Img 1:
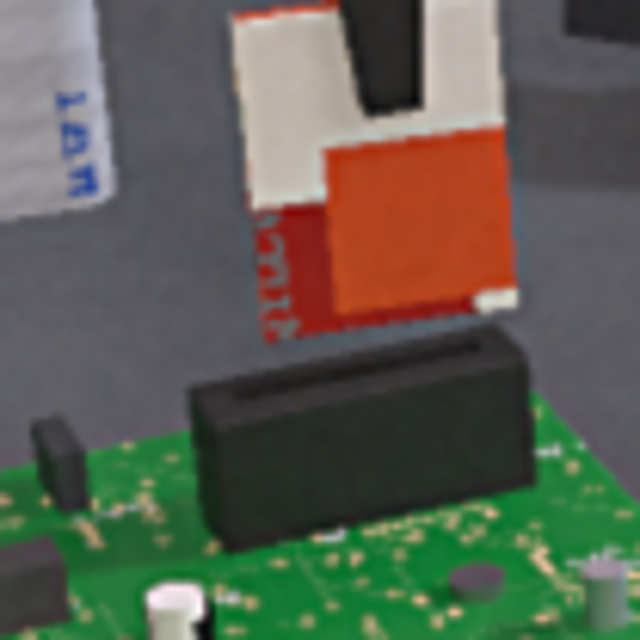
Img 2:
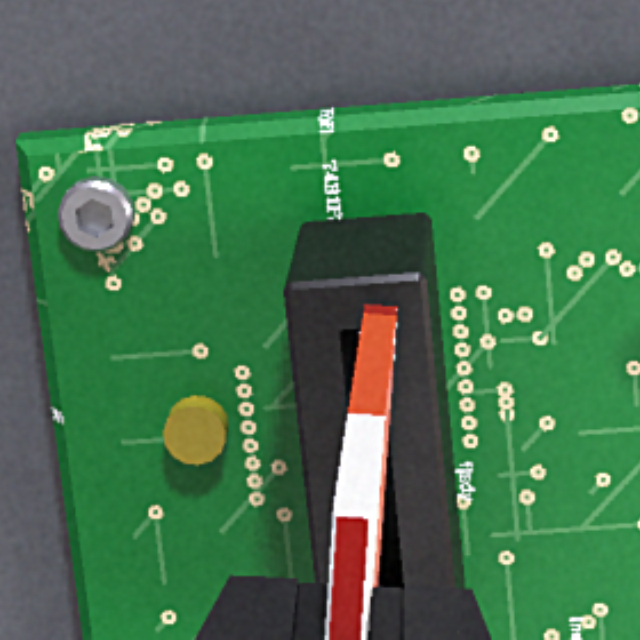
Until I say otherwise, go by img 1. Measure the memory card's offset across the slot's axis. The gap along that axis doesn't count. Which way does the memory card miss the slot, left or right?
right

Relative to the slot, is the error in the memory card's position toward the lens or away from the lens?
Away from the lens

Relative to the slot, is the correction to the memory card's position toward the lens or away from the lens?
Toward the lens

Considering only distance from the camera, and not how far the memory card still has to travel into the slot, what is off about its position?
It is too far from the camera

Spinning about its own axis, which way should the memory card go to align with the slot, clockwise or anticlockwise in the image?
It should go anticlockwise.

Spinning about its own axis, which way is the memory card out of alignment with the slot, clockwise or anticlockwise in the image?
It's out clockwise.
